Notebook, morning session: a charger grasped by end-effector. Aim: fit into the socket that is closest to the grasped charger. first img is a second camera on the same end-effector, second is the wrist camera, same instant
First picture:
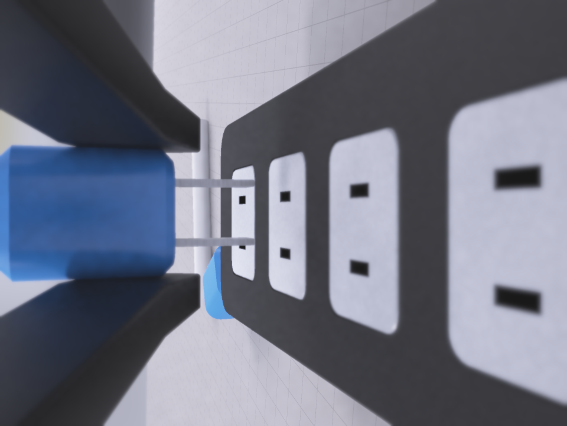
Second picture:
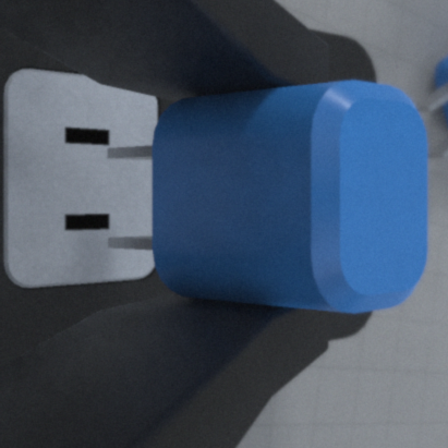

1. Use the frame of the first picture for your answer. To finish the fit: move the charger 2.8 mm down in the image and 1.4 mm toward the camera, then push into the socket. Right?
Yes. It's already straight, so go ahead.
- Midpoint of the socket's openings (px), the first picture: (285, 225)
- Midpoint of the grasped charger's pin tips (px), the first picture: (251, 212)
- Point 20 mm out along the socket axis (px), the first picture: (196, 225)
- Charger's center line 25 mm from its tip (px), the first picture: (135, 212)
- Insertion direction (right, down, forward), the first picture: [0.95, 0.00, 0.33]
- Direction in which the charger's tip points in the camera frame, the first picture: [0.95, 0.00, 0.33]
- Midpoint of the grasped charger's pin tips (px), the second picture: (125, 198)
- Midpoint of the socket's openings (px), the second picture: (87, 179)
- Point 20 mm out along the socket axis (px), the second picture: (170, 177)
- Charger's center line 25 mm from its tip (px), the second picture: (239, 197)
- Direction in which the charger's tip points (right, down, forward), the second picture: [-0.80, 0.00, 0.60]
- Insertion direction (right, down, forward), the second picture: [-0.80, 0.00, 0.60]
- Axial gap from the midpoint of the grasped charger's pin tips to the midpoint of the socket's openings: 7.4 mm
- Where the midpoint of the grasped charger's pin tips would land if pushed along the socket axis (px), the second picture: (96, 197)
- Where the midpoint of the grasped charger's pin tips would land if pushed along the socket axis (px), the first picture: (283, 212)
